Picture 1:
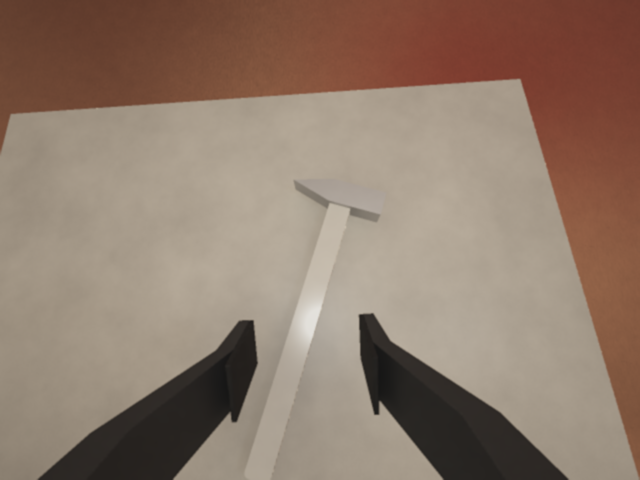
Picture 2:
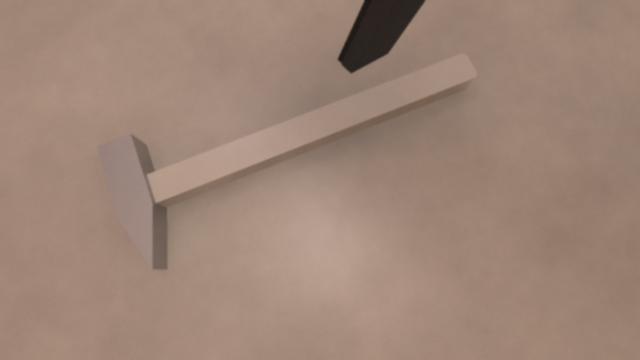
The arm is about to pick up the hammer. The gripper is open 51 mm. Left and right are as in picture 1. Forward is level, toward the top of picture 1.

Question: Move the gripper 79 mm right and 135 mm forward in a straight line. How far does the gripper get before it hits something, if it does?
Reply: All the way
